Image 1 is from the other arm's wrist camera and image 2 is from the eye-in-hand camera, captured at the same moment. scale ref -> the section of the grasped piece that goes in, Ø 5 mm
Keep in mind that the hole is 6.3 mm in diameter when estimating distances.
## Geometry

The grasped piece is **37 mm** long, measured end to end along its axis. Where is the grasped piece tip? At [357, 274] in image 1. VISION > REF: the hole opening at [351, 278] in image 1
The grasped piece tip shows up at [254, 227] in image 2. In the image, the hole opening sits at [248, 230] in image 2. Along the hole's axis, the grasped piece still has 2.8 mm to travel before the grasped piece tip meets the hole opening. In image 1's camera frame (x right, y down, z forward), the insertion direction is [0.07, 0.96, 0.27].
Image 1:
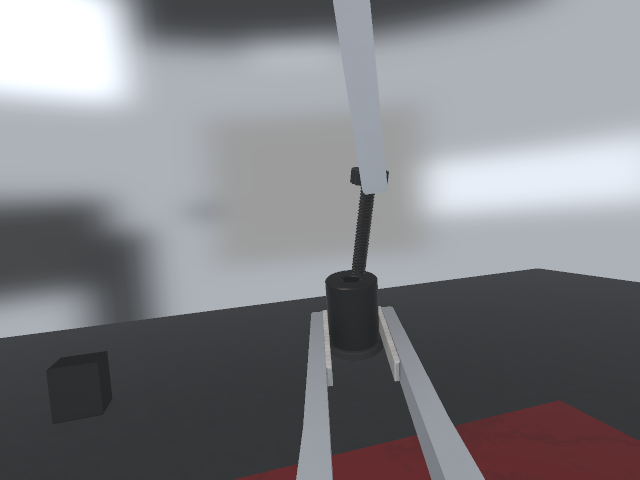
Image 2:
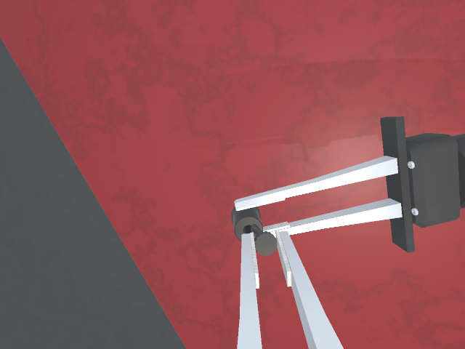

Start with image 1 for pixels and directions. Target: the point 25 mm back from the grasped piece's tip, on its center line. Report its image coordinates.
[365, 206]

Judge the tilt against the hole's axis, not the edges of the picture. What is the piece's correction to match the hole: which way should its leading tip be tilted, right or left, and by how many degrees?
Right, 8 degrees

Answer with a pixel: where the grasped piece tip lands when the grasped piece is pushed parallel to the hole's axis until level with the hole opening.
[358, 282]

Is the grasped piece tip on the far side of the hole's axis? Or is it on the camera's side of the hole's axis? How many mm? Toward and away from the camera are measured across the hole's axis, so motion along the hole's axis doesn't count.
camera's side, 3.6 mm

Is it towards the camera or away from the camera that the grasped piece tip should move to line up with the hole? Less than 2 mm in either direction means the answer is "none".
away

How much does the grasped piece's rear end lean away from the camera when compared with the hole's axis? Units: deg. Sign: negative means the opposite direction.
-5

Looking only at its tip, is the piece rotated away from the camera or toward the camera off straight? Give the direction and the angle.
Away from the camera, 5°

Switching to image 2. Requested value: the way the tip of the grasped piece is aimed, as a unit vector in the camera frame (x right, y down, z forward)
[-0.09, -0.05, 0.99]

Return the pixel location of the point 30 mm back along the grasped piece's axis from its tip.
[263, 240]

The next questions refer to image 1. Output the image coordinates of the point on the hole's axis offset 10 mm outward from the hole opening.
[349, 252]

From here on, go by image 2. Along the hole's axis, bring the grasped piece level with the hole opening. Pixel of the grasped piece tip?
[253, 225]

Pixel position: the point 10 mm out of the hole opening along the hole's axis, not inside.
[250, 236]

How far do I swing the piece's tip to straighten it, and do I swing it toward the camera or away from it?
8°, toward the camera

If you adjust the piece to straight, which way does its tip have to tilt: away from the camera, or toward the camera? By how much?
Toward the camera, 8 degrees
